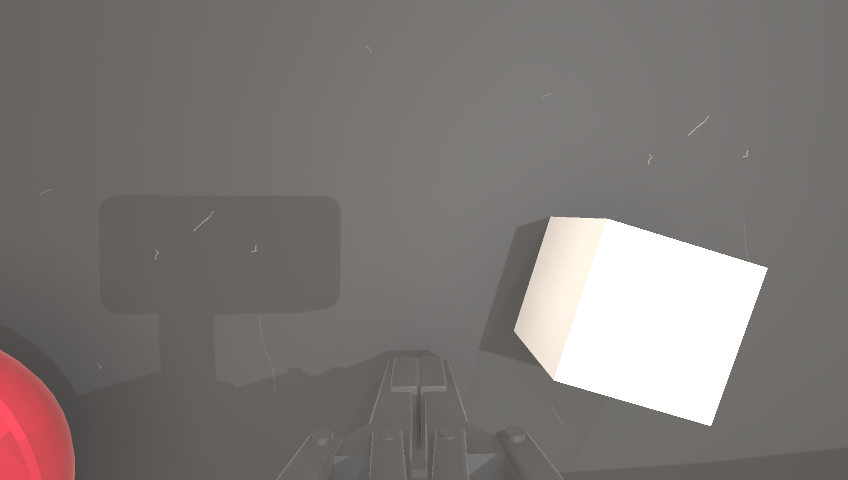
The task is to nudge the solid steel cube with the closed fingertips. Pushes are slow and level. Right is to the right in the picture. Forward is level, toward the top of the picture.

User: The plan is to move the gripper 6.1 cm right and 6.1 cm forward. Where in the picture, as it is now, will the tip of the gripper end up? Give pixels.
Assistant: [591, 214]

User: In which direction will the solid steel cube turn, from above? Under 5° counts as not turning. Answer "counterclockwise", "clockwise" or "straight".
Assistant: clockwise
